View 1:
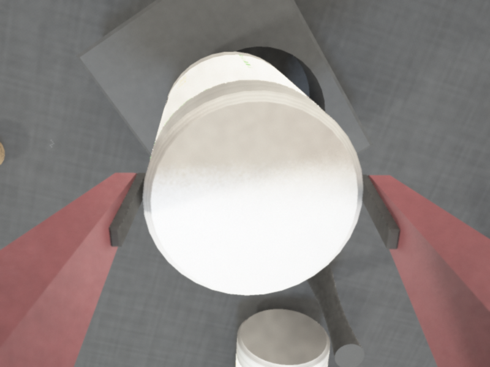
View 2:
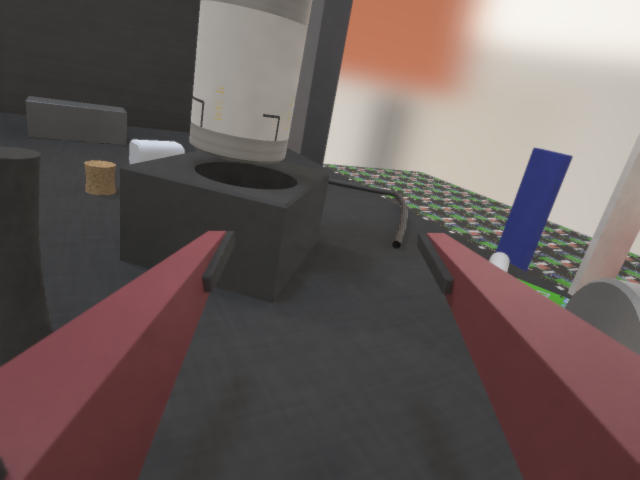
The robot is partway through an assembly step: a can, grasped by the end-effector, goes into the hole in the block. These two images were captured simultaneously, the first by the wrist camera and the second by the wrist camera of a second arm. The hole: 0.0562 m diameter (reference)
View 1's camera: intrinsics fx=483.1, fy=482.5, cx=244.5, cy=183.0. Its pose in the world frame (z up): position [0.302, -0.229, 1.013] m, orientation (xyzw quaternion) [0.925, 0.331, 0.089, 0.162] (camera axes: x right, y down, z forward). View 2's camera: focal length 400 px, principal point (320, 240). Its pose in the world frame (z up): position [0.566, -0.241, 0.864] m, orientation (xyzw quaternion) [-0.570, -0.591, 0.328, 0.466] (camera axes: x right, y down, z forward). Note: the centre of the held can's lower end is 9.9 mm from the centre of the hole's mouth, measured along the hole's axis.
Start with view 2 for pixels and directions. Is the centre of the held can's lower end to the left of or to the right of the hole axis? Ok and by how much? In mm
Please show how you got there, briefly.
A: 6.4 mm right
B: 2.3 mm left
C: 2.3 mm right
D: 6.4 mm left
Leading end at (238, 151), hole at (247, 174)
Gap along the axis ≈ 9.9 mm
Pushed straight in, it lands at (236, 168)
Its miss has a component of 11.7 px to the left
Scale that way ≈ 1.82 px/mm
Offset = 11.7 / 1.82 = 6.4 mm
Answer: D
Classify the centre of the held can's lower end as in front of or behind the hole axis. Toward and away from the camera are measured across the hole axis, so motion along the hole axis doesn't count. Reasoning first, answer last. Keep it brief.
View 2: leading end at (238, 151), hole at (247, 174)
View 1: leading end at (231, 119), hole at (259, 115)
Let g be the gap along the axis, d the offset away from view 2's camera, and s the offset to the right in view 2
s ≈ -6.4 mm
In view 2 it looks 11.9 mm out along the axis: 0.97 g + 0.22 d = 11.9
In view 1 it looks -2.5 mm out along the axis: 0.24 g - 0.81 d - 0.53 s = -2.5
Solving: g = 9.9 mm, d = 10.2 mm
Answer: Behind
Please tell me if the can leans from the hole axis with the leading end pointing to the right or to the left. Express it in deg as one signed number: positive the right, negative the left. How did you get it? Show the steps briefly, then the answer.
Leading end at (238, 151)
50 mm back along its center line: (250, 56)
If it were straight, that would be at (248, 55)
The difference has a component of 2.2 px to the right
At about 1.99 px/mm, that's 2.2 / 1.99 = 1.1 mm
Its tail end leans asin(1.1 / 50) = 1° that way, so its leading end points to the left
Answer: -1
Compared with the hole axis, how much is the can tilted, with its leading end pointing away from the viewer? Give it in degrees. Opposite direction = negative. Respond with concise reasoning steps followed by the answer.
If it were straight, the can would be seen about 80° from end-on
It's seen about 78° from end-on
Its tail end leans 80 - 78 = 2° toward the viewer, so its leading end points away from the viewer
Answer: 2
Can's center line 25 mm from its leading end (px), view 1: (236, 135)
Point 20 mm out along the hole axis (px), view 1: (263, 126)
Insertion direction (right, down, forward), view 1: [-0.06, -0.36, 0.93]
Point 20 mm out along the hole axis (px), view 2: (251, 138)
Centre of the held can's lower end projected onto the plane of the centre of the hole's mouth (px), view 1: (230, 113)
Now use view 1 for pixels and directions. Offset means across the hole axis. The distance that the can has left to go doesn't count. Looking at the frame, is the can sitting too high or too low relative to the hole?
Too high
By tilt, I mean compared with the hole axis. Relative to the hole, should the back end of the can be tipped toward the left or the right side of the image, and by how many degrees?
Toward the left side, 2 degrees
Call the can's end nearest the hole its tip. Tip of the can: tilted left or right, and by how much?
Left by 2°
